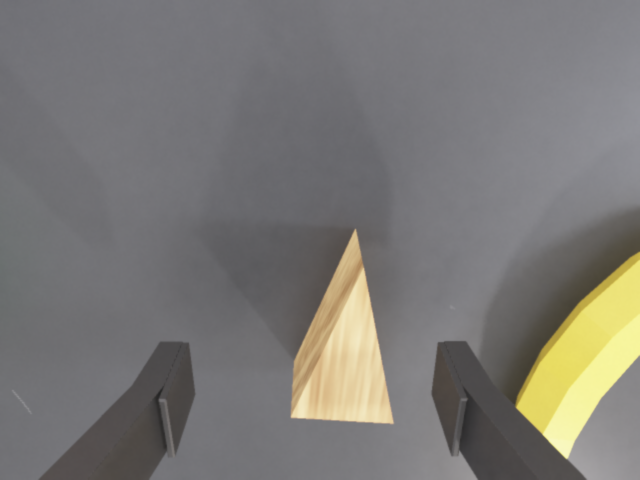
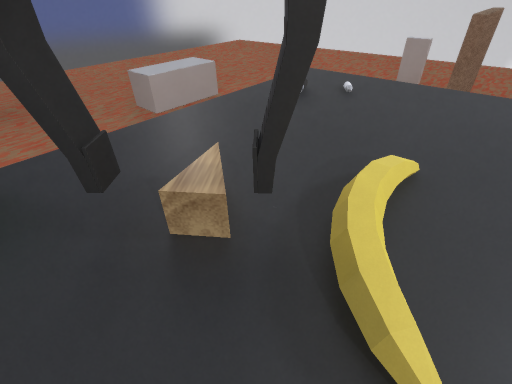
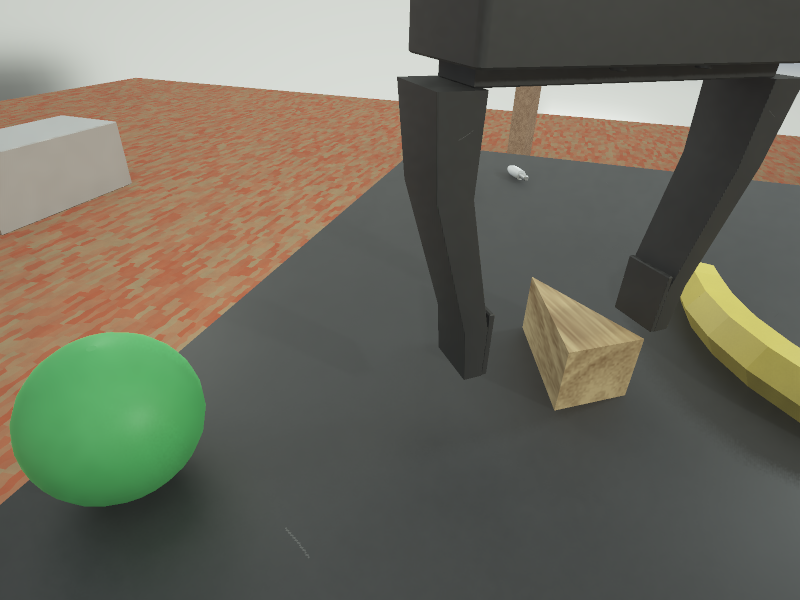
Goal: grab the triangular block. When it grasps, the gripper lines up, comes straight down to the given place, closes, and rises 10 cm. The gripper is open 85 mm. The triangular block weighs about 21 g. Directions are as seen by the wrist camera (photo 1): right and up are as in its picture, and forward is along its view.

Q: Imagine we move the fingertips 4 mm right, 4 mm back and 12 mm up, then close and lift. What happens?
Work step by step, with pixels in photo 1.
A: Open fingertips: (202, 336) and (449, 336)
Their height above the table: 24 mm
Way in: clear.
The fingers overlap it by 7 mm from their tips.
Width at the pads: 24 mm
Once gripped, the pads press on it about 15° from head-on.
Weight: about 21 g
Center of mass: (345, 346), 10 mm horizontally from the middle of where it's gripped
The pads can hold that.
Answer: It's held firmly, and lifts cleanly.
